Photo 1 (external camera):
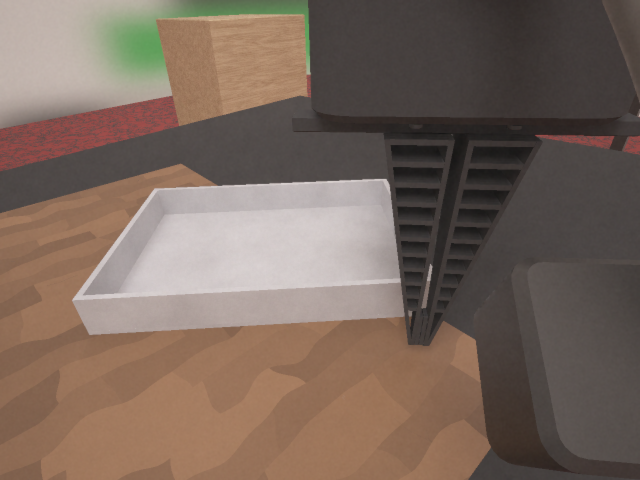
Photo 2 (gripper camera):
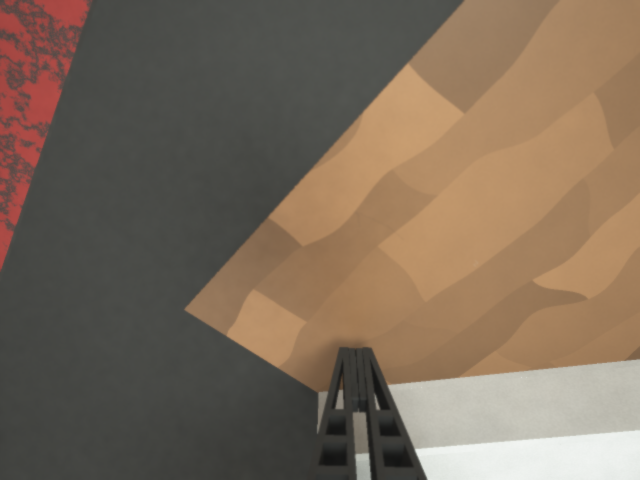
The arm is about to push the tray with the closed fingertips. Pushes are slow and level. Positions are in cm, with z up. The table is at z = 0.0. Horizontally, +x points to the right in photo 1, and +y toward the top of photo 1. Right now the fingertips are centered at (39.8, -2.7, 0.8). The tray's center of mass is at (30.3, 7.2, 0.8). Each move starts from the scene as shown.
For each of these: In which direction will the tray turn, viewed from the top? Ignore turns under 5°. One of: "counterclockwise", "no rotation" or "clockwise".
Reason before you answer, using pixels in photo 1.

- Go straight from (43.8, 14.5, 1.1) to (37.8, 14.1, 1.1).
Center of mass: (269, 247)
Path: (420, 200) to (357, 203)
Looking along the push, its line passes 6.4 cm right of the center of mass.
Pushing on the right turns it counterclockwise.
Answer: counterclockwise

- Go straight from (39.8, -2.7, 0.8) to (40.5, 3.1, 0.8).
Center of mass: (269, 247)
Path: (417, 340) to (408, 277)
Looking along the push, its line passes 10.6 cm right of the center of mass.
Pushing on the right turns it counterclockwise.
Answer: counterclockwise

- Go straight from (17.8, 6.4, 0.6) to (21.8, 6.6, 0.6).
Center of mass: (269, 247)
Path: (109, 257) to (161, 255)
Looking along the push, its line passes 0.3 cm right of the center of mass.
That leaves almost no lever to turn it.
Answer: no rotation

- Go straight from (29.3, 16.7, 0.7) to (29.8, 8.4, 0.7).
Center of mass: (269, 247)
Path: (271, 196) to (266, 240)
Looking along the push, its line passes 0.3 cm right of the center of mass.
That leaves almost no lever to turn it.
Answer: no rotation

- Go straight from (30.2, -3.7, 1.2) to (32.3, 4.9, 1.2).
Center of mass: (269, 247)
Path: (244, 352) to (292, 259)
Looking along the push, its line passes 2.5 cm right of the center of mass.
Pushing on the right turns it counterclockwise.
Answer: counterclockwise

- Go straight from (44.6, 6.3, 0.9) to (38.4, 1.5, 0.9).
Center of mass: (269, 247)
Path: (454, 249) to (382, 291)
Looking along the push, its line passes 9.5 cm left of the center of mass.
Pushing on the left turns it clockwise.
Answer: clockwise
